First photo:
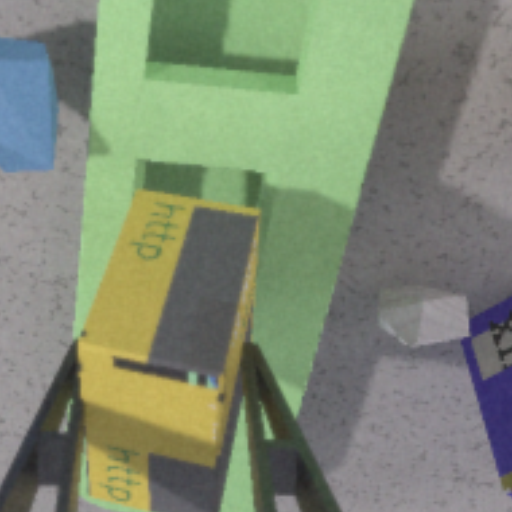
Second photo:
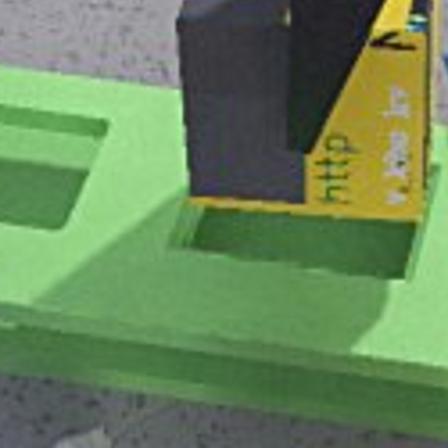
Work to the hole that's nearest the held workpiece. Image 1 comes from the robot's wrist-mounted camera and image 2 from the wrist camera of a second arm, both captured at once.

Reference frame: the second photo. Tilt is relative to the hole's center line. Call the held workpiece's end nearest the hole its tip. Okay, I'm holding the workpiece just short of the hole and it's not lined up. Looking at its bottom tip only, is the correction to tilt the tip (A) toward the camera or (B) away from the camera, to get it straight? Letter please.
B
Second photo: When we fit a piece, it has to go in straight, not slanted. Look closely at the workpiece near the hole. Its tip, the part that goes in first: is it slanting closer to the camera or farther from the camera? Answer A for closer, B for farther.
A
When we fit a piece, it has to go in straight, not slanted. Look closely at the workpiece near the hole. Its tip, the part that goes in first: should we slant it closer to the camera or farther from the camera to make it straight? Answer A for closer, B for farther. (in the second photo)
B
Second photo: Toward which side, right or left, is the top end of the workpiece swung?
right
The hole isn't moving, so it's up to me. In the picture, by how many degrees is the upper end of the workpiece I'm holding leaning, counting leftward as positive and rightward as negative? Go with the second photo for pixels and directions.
-4°
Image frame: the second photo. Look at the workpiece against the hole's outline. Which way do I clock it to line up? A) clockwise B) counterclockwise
A
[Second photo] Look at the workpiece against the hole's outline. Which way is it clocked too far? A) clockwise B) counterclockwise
B
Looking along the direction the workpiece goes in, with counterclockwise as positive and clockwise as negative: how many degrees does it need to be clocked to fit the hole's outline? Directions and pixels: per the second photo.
-6°
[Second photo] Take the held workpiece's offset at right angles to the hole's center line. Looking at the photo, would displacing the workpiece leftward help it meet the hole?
Yes
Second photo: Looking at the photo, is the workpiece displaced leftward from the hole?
No
